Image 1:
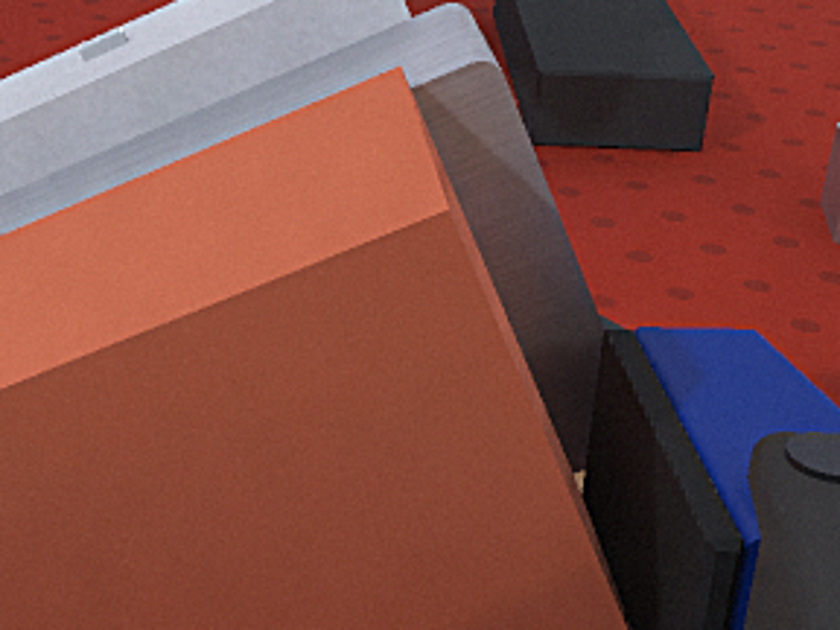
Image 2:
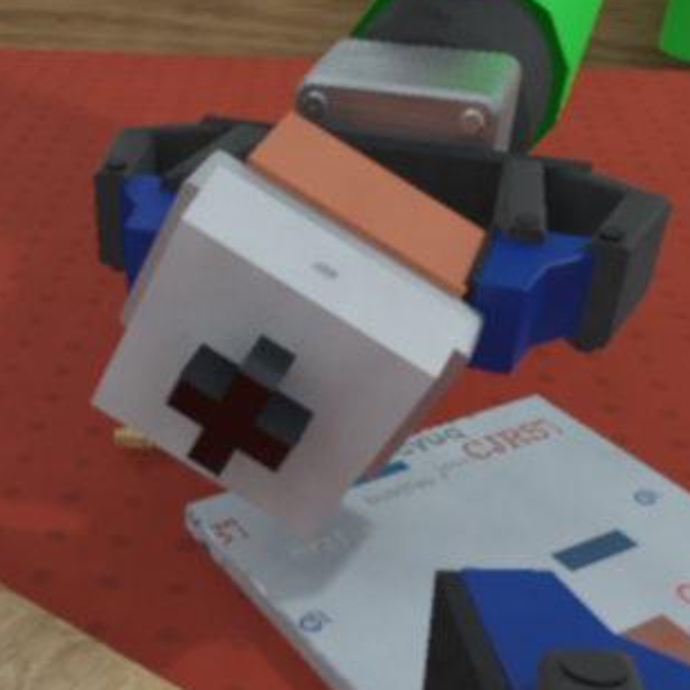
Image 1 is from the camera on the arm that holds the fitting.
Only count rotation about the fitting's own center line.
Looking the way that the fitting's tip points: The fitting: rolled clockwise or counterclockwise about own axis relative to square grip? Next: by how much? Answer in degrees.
counterclockwise, 25.2°
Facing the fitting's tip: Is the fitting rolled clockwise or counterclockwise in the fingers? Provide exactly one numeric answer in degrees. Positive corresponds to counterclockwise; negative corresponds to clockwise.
-25.2
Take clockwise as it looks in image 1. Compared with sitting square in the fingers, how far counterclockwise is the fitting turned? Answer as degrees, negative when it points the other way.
25.2
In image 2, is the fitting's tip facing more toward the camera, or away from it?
toward
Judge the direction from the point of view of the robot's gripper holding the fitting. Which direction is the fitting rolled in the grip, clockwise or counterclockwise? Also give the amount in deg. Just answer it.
counterclockwise, 25.2°
